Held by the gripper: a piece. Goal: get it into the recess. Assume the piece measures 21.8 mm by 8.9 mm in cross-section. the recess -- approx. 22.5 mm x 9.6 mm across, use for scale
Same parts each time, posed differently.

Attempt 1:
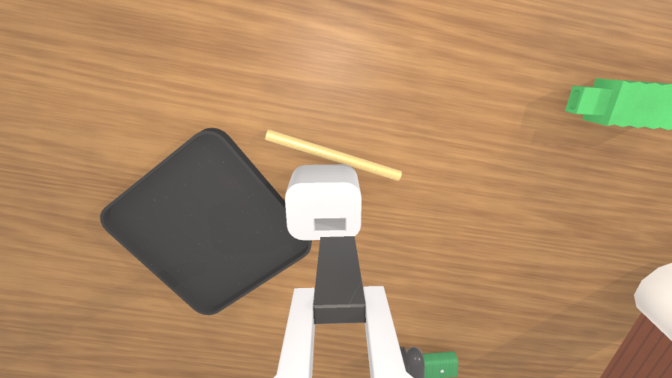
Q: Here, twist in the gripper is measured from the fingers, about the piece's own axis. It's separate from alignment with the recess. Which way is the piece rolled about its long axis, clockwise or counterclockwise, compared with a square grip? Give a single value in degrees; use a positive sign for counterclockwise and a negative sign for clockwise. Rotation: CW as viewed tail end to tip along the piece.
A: 0

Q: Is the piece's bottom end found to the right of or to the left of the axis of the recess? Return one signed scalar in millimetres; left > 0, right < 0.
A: -5

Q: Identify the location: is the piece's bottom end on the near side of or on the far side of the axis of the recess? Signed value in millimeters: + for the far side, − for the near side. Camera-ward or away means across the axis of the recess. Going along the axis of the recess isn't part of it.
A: -2

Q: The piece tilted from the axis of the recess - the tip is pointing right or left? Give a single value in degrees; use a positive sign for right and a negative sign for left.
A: 0
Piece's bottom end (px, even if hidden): (337, 242)

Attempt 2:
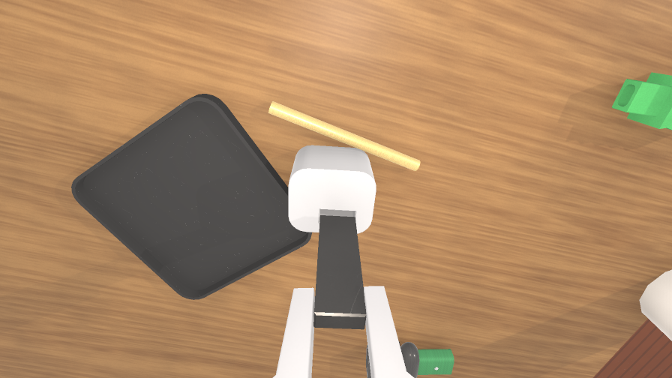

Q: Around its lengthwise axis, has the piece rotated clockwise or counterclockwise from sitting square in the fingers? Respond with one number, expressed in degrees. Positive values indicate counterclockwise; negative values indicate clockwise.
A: -5

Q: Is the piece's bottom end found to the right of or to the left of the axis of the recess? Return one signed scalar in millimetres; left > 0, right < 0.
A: 0

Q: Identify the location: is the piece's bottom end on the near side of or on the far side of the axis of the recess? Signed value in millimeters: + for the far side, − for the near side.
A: 0

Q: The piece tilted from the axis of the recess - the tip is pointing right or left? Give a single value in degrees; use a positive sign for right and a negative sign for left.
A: 0
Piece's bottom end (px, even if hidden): (337, 221)

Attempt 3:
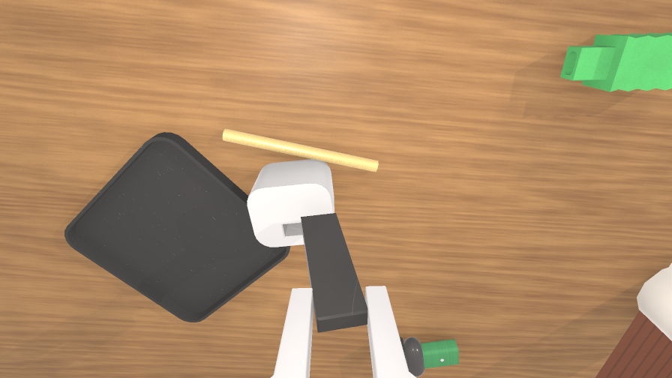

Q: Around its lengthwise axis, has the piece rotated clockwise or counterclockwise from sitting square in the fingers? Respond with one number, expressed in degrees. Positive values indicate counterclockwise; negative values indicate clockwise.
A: 0

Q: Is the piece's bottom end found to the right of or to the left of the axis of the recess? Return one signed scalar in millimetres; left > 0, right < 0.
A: -11

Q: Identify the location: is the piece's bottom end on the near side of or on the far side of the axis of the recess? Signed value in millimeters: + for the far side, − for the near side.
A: -14

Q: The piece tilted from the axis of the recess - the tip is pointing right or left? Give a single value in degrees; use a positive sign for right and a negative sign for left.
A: -10
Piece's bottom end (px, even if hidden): (318, 220)

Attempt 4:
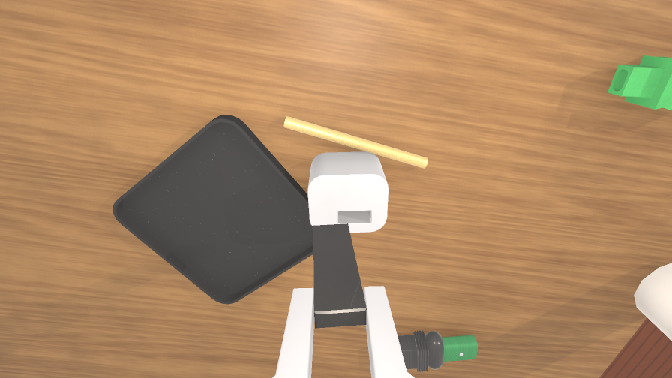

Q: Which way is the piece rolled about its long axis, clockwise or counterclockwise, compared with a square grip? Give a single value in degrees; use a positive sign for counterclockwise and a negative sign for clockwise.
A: 0

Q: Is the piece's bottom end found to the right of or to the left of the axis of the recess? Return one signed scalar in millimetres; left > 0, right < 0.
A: 16

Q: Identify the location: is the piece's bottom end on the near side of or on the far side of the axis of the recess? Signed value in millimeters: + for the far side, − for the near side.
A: -4

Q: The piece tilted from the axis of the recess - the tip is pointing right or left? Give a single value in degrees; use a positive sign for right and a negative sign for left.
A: -3
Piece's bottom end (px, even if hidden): (330, 230)

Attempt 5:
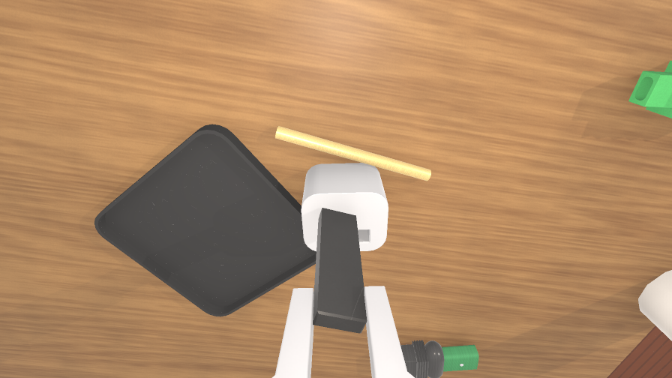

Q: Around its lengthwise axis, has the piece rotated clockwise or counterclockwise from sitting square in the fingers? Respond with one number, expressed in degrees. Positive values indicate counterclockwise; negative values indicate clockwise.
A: -17

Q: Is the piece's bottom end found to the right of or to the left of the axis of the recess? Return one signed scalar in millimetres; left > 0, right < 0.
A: 8

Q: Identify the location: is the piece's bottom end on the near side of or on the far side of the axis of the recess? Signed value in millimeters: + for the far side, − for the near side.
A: -16

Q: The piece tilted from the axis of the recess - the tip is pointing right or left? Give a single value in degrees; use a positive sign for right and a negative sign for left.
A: 0
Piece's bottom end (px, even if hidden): (337, 216)

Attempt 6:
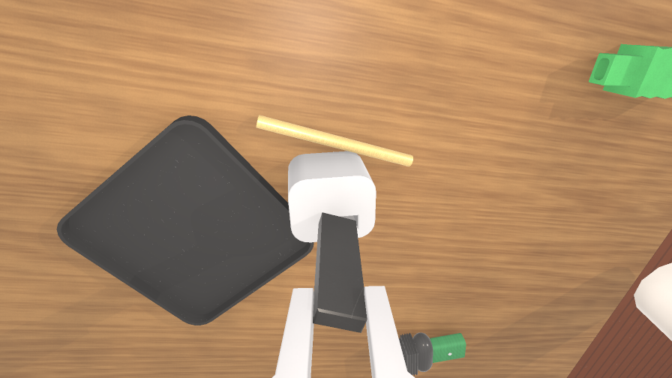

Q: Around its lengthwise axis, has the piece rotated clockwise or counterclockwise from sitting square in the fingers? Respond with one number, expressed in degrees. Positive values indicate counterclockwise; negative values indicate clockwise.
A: -18

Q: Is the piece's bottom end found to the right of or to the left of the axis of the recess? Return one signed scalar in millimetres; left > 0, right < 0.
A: 2

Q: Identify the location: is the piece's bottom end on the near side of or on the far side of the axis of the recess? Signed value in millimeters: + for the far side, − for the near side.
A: -3

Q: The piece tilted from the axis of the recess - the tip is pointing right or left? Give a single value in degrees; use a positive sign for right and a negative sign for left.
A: 6
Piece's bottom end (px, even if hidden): (337, 221)

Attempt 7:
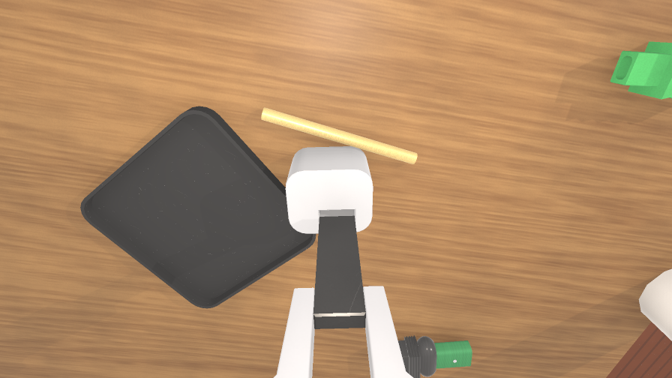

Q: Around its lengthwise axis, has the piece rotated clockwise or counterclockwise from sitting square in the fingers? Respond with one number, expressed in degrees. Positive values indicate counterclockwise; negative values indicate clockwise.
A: 0

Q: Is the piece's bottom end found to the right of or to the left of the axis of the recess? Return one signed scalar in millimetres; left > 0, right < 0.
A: 0

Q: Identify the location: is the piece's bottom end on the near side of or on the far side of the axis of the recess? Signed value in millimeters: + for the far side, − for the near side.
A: 0

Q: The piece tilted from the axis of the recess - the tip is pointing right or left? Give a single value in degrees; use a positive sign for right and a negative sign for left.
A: 0
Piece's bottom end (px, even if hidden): (337, 221)

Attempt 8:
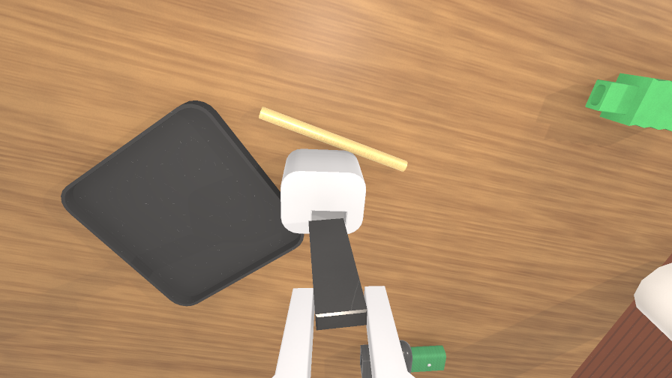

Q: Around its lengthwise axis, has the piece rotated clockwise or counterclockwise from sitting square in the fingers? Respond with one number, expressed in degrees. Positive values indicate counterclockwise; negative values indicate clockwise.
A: 0

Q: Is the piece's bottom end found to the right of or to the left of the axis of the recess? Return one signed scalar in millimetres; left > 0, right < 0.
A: 2

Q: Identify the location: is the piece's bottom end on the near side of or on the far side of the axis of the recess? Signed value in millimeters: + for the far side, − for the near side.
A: -1

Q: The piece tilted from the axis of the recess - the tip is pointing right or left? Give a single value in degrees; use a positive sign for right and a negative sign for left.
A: -3
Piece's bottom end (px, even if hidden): (326, 225)
